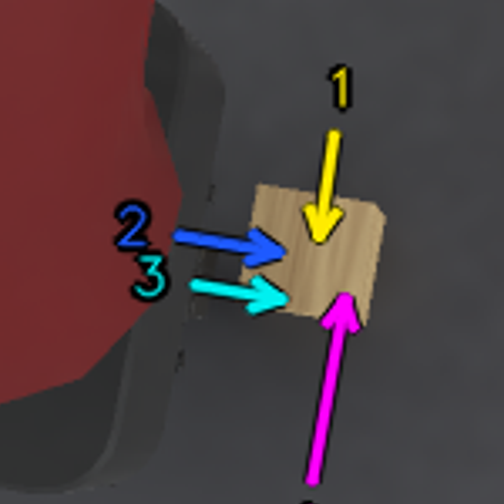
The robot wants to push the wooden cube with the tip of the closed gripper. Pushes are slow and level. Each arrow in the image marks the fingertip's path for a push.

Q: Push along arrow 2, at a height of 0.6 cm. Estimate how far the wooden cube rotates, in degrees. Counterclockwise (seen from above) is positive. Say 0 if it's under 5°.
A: 0
